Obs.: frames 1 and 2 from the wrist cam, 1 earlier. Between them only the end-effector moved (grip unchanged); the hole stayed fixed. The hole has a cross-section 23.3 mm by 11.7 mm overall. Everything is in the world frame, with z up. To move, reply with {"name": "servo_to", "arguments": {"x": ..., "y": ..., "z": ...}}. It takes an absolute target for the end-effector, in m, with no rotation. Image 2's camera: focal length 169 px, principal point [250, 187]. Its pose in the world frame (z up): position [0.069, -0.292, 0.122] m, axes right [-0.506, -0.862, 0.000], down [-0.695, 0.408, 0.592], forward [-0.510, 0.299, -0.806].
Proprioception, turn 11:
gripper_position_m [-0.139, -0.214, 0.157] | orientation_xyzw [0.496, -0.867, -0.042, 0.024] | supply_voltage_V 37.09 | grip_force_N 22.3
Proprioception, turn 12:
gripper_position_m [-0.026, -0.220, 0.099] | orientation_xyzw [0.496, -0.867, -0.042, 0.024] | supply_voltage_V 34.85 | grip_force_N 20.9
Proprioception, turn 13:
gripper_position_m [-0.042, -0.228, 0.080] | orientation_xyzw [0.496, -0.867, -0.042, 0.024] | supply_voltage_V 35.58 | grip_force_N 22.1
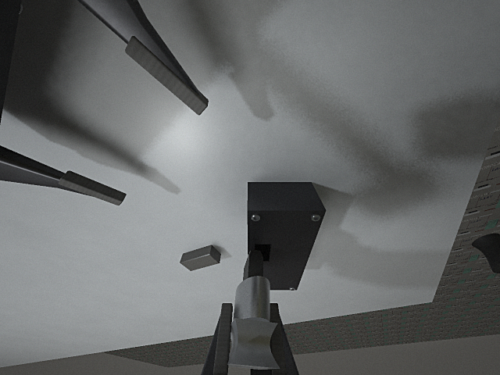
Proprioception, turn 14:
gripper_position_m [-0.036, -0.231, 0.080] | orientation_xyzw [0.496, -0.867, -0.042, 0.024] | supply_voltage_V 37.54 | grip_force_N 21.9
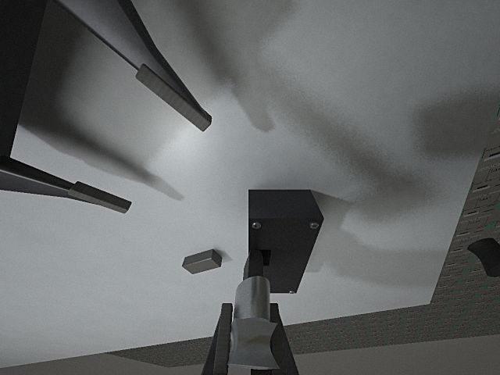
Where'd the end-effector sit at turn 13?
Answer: [-0.042, -0.228, 0.080]
